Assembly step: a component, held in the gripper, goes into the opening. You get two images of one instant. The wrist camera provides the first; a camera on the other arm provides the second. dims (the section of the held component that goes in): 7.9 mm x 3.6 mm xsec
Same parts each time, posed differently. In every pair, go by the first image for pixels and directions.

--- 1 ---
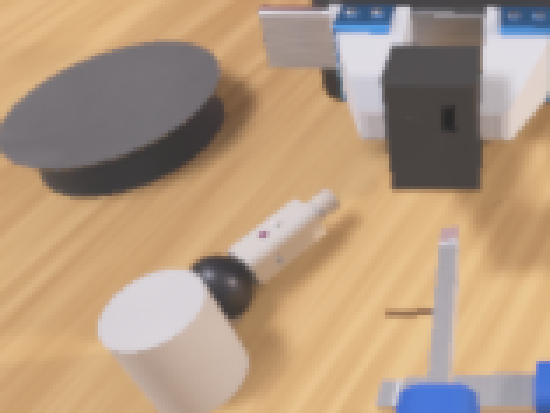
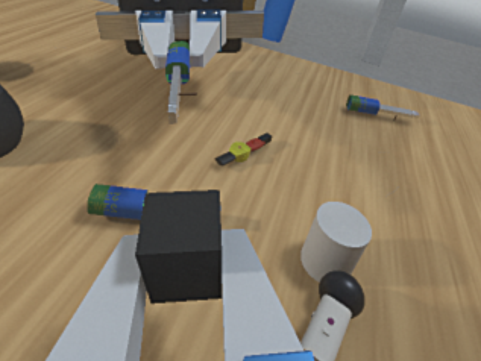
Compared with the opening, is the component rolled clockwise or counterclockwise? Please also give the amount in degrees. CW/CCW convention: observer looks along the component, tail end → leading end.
0 deg
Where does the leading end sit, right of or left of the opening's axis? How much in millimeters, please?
right, 4 mm
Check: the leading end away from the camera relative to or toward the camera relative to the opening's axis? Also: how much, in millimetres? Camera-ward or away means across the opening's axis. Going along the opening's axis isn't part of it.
away, 1 mm
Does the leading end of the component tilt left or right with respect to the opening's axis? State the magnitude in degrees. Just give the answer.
left, 2 deg
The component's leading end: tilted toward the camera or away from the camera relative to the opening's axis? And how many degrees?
toward, 5 deg
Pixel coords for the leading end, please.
x=450, y=239
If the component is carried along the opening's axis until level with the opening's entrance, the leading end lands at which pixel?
x=464, y=123

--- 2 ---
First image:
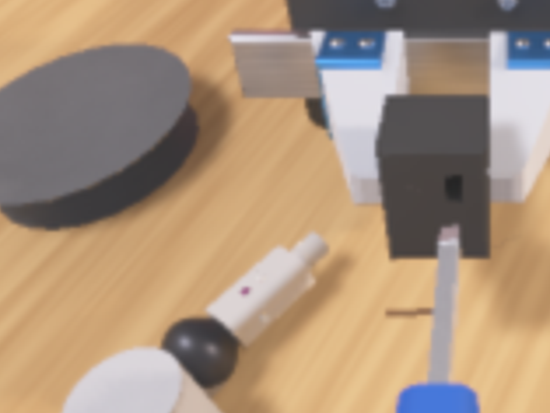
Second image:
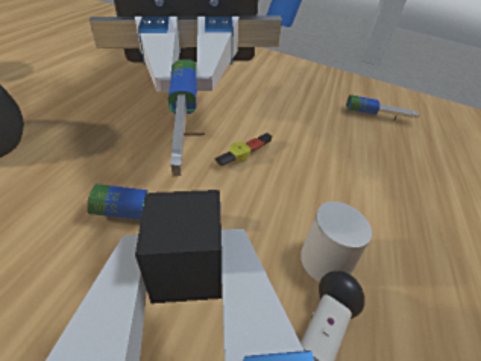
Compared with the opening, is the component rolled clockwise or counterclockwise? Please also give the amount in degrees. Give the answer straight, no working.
0 deg
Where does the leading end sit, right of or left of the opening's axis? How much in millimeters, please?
0 mm
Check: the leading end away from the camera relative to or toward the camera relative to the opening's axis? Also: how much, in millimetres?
0 mm
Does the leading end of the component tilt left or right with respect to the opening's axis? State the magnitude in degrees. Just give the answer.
0 deg
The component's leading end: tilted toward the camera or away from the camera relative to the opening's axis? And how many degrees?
0 deg
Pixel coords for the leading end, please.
x=450, y=239
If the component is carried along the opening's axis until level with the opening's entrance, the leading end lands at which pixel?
x=454, y=188

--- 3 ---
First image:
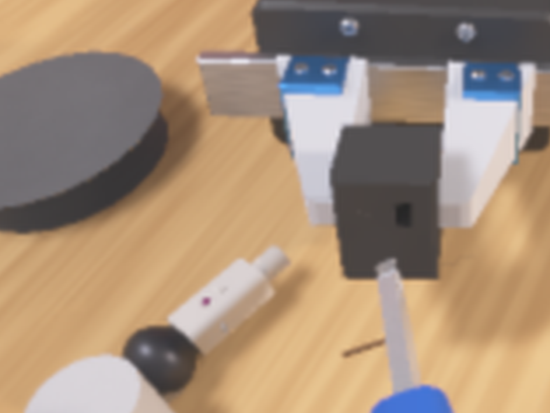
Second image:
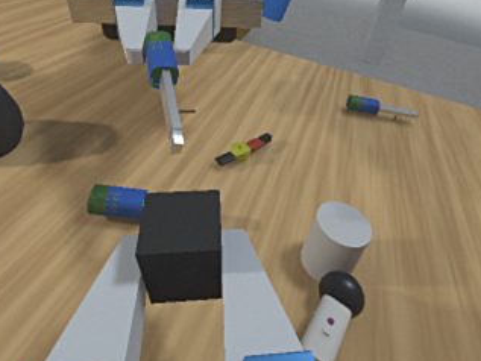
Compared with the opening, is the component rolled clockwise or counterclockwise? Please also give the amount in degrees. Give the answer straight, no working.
counterclockwise, 14 deg
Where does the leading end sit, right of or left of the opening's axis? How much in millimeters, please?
left, 1 mm
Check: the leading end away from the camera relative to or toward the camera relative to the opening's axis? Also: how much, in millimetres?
toward, 4 mm
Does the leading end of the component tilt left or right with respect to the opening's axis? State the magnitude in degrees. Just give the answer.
left, 10 deg
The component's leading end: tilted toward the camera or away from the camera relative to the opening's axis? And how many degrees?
away, 11 deg
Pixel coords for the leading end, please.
x=389, y=274
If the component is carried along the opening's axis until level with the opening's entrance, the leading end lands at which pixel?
x=400, y=201

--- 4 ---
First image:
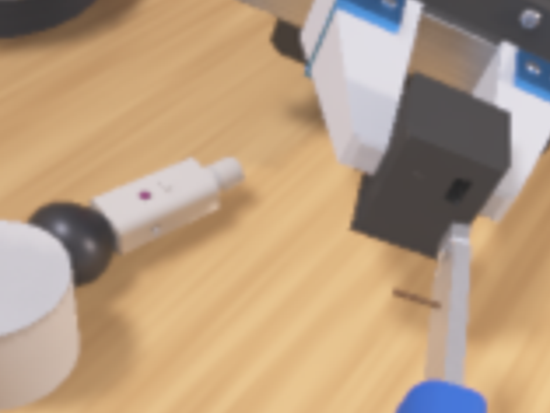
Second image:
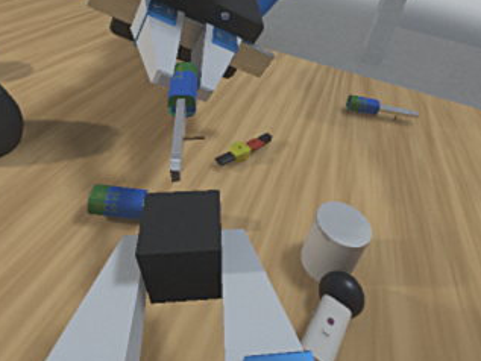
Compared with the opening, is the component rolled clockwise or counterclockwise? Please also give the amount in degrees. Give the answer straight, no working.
0 deg
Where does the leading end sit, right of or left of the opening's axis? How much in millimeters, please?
0 mm
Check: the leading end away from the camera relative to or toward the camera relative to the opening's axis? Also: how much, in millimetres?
0 mm
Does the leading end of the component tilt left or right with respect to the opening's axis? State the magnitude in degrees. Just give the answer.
0 deg
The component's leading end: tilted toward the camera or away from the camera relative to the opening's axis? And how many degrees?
0 deg
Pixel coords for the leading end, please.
x=454, y=235
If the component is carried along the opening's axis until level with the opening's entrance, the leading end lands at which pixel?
x=457, y=191
